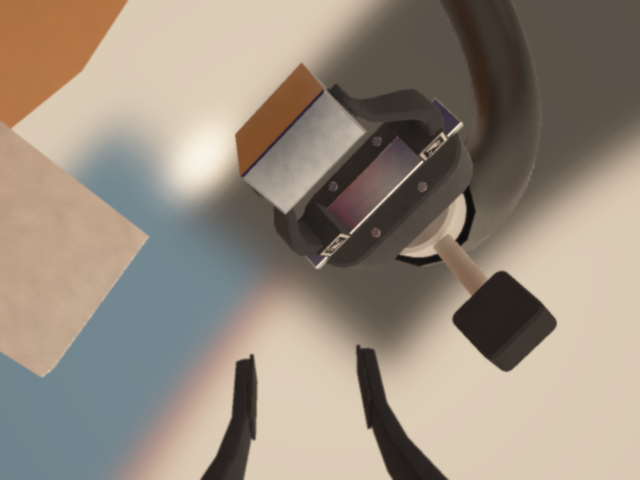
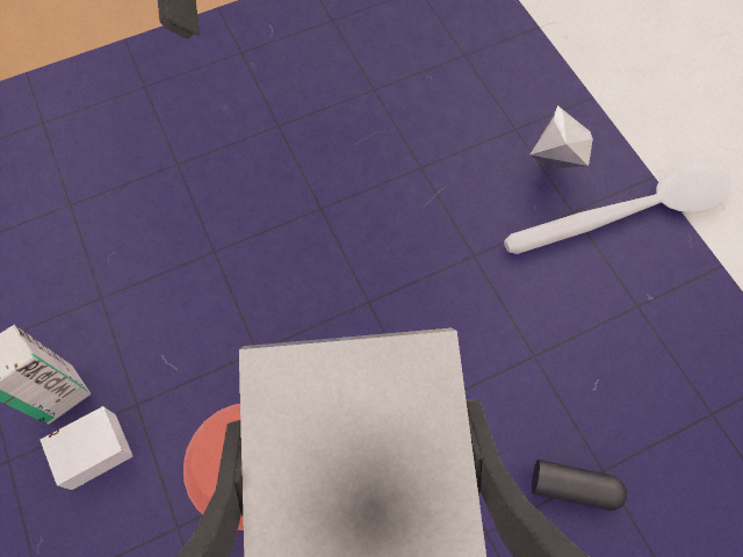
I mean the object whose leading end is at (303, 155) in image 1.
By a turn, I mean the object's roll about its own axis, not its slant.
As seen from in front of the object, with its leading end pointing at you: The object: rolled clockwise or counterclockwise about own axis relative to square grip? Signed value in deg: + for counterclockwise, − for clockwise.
-1
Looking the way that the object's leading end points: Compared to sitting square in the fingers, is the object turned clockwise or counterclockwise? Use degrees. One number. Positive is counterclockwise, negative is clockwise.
1
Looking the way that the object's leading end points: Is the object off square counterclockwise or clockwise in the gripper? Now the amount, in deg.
Counterclockwise, 1 deg
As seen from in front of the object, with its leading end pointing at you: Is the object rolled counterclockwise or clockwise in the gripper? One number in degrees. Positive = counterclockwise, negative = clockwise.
-1
